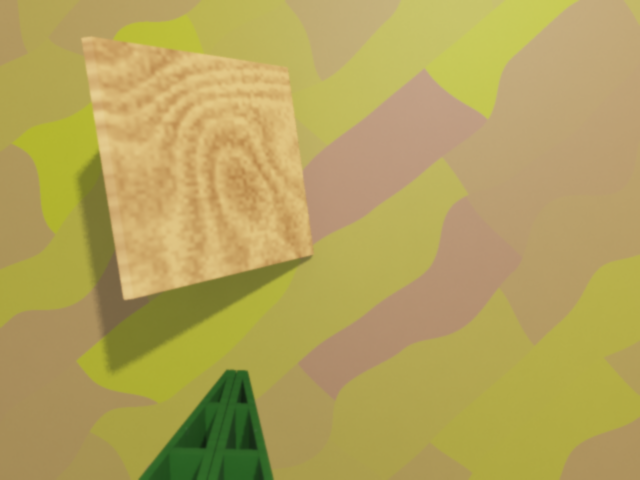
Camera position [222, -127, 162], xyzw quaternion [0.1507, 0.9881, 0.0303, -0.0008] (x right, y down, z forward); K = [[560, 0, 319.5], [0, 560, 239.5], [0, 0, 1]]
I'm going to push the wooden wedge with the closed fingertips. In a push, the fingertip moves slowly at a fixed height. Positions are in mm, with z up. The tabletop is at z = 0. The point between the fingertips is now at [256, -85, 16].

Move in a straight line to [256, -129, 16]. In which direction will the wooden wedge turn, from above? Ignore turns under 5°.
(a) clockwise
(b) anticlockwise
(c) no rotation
a

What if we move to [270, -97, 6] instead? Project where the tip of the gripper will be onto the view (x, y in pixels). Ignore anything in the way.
[181, 359]

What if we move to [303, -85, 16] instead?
[67, 448]
